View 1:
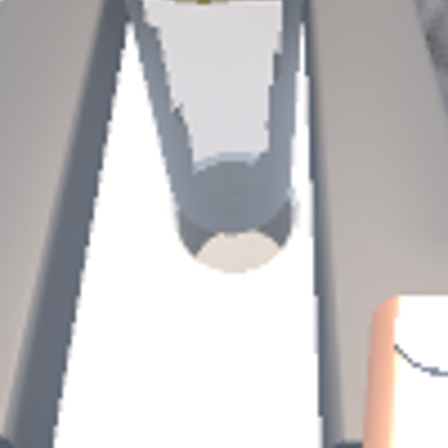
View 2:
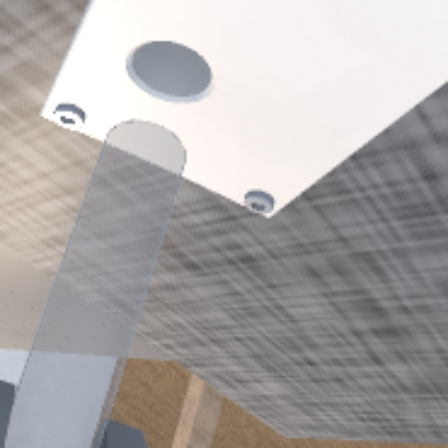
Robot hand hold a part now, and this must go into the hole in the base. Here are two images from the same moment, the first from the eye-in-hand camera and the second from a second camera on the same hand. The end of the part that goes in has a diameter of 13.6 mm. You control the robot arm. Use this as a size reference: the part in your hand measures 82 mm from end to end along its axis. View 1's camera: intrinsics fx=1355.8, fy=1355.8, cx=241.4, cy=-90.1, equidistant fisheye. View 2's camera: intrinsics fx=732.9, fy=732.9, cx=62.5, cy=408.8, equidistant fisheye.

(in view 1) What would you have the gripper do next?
It's lined up and straight, so slide it straight in.
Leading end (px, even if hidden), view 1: [230, 177]
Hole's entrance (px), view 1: [234, 214]
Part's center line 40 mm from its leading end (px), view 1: [219, 45]
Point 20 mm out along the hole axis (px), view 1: [229, 168]
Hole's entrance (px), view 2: [170, 73]
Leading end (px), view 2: [147, 143]
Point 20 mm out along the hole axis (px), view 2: [142, 160]
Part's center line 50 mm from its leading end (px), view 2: [54, 428]
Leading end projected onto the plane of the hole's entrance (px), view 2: [170, 72]
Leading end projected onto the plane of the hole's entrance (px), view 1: [234, 215]
